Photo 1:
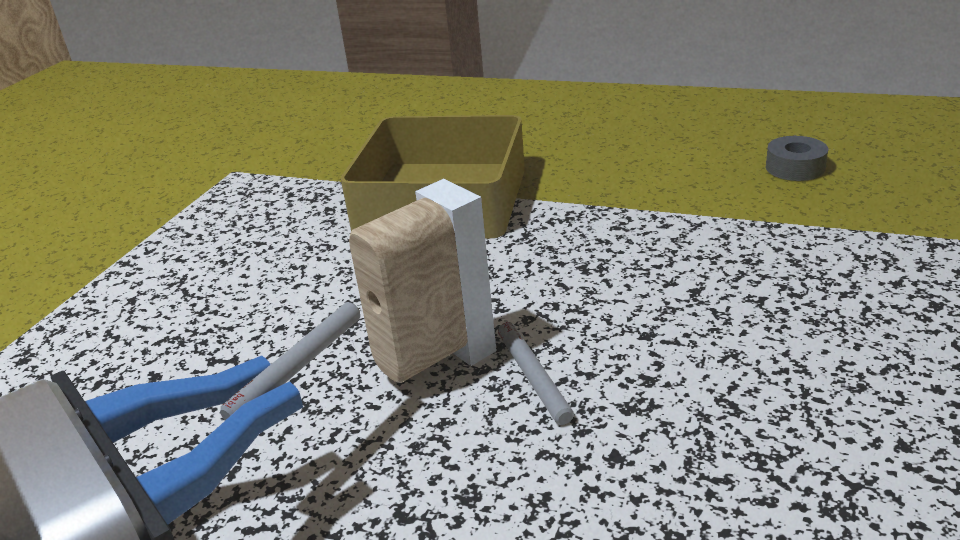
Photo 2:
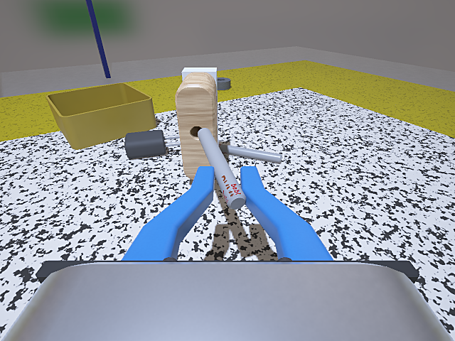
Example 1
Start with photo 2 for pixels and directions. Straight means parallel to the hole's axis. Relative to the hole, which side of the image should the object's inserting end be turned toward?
Right

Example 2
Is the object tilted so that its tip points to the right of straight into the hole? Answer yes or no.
no

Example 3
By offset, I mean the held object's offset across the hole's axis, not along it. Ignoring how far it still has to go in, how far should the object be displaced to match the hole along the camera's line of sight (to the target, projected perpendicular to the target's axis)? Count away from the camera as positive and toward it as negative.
+8.1 mm

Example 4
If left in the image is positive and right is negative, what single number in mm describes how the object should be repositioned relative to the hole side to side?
+4.9 mm
